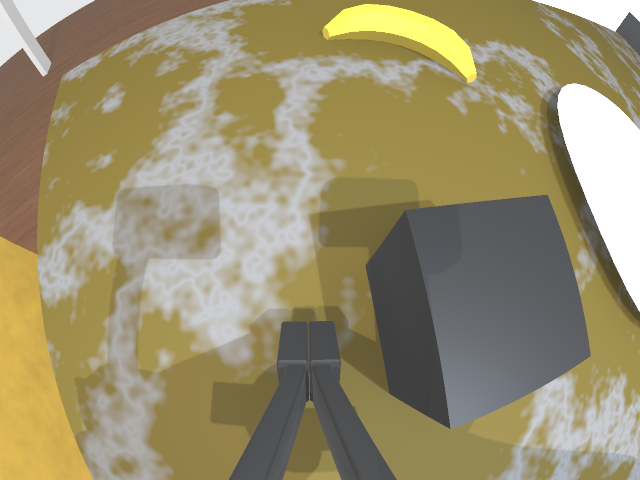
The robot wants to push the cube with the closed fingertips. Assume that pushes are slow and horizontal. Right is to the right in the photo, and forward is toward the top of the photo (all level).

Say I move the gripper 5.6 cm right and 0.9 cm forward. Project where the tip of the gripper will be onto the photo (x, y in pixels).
(442, 316)

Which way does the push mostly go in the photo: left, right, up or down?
right

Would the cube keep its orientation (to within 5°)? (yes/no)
yes

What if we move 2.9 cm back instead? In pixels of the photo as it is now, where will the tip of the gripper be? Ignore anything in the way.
(308, 413)
